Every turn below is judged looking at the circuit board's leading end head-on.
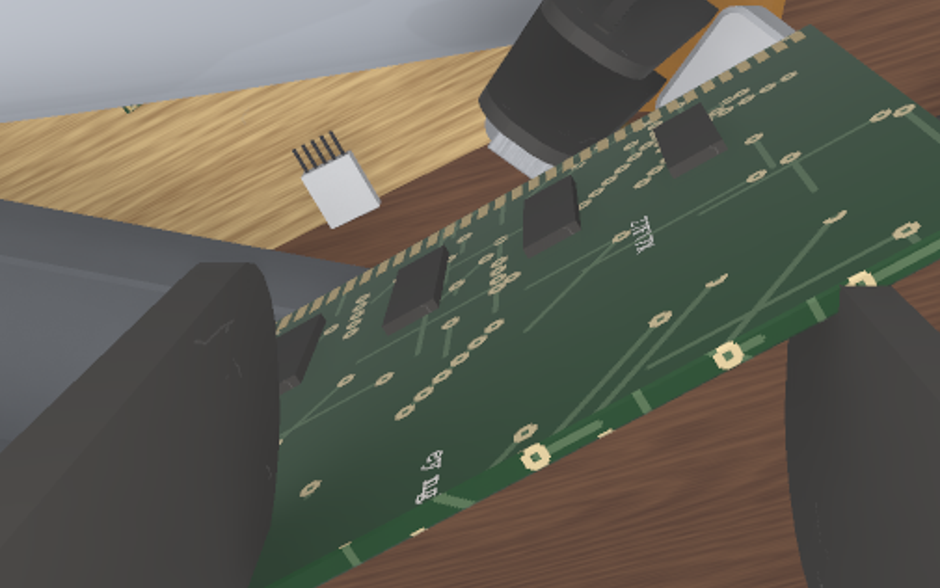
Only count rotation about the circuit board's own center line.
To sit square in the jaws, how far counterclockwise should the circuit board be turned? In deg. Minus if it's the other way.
30.1
